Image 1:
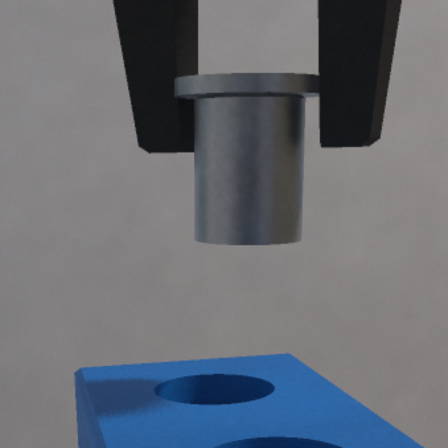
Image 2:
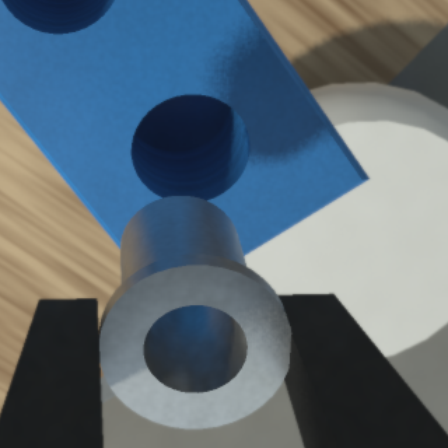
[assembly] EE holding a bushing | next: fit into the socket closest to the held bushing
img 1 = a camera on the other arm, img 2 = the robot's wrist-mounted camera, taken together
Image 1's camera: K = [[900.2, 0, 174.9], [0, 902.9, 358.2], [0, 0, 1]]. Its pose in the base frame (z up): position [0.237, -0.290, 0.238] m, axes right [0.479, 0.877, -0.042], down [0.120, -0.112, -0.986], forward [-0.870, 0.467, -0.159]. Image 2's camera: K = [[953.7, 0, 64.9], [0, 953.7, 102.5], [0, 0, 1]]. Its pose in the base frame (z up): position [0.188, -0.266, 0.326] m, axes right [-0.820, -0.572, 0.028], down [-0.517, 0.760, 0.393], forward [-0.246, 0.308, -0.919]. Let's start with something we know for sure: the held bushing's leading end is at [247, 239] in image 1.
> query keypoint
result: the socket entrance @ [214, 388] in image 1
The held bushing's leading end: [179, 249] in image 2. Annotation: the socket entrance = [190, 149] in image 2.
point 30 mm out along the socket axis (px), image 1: [209, 142]
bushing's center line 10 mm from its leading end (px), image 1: [248, 156]
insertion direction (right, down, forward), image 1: [0.03, 0.98, 0.22]
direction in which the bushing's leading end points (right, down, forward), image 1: [0.01, 0.97, 0.23]
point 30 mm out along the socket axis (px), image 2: [224, 269]
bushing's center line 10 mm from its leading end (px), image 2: [187, 297]
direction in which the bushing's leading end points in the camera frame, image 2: [0.04, -0.35, 0.94]
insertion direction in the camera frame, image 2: [0.01, -0.35, 0.94]
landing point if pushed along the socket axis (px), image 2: [165, 180]
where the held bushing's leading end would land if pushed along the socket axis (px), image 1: [249, 382]
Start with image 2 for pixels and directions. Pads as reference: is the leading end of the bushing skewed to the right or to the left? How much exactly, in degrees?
1 deg right
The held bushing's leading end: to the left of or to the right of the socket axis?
left
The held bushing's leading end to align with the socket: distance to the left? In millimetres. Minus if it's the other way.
-4.1
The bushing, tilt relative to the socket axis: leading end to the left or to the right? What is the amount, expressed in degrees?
1 deg right
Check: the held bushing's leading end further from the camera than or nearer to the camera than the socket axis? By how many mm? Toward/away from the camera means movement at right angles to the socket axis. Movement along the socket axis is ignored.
3.4 mm further
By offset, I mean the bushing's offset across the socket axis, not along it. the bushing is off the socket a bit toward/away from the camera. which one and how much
away, 3.4 mm
